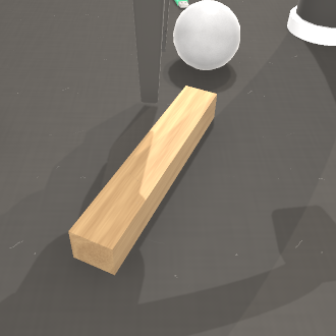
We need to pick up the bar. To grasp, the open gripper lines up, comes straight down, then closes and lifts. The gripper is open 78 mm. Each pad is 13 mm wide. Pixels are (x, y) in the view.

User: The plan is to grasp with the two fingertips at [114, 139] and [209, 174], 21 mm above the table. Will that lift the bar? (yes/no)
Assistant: yes
